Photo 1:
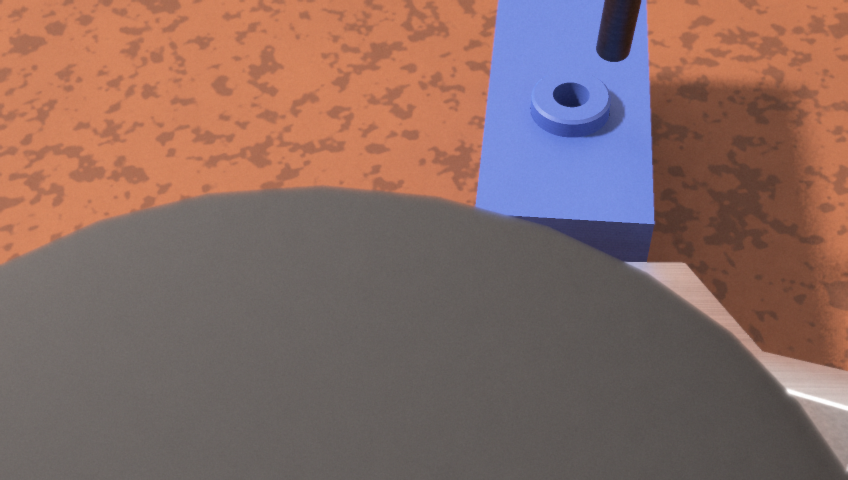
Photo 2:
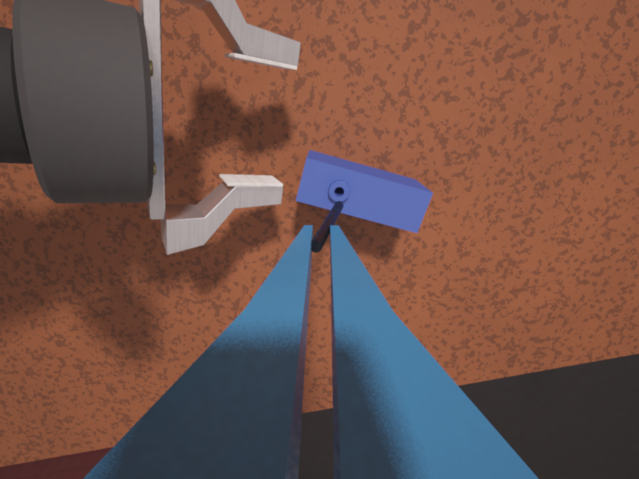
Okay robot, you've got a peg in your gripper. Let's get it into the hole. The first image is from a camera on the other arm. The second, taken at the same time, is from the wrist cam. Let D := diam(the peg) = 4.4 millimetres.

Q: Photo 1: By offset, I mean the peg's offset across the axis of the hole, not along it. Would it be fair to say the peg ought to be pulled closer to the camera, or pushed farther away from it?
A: pulled

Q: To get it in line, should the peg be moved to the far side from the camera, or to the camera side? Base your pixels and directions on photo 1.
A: To the camera side, 1 mm.

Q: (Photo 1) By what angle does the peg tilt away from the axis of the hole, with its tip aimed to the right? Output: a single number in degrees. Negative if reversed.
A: -3

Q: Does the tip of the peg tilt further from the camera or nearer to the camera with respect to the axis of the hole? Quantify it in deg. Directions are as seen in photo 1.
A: Further, 10°

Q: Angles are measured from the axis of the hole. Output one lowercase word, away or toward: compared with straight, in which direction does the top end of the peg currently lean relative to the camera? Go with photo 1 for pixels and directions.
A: toward

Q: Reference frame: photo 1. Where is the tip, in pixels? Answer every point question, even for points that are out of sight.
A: x=613, y=48

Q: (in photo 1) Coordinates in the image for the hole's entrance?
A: x=571, y=94

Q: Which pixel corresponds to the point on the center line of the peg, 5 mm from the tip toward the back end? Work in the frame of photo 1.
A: x=618, y=22

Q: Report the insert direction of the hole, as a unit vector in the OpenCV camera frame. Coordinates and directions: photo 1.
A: [0.04, 0.64, 0.77]

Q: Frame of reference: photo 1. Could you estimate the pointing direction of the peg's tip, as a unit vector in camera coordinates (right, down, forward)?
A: [0.03, 0.49, 0.87]

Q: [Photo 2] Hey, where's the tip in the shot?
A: x=339, y=205

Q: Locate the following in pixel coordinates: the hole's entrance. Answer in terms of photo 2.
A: x=339, y=191

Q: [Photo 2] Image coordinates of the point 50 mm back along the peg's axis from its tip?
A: x=319, y=240

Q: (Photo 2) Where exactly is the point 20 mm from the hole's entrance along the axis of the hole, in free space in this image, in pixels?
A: x=341, y=201

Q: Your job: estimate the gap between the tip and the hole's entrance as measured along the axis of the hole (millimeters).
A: 7 mm

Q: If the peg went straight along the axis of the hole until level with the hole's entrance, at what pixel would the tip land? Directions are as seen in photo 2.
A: x=338, y=201

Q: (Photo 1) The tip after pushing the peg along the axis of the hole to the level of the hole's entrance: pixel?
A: x=607, y=91
